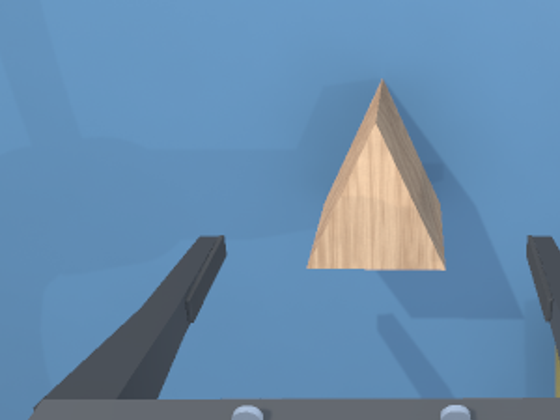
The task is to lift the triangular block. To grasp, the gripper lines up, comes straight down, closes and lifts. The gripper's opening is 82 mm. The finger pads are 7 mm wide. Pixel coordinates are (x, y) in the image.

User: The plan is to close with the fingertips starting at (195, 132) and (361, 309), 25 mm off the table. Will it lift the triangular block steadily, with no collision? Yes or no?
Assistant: No
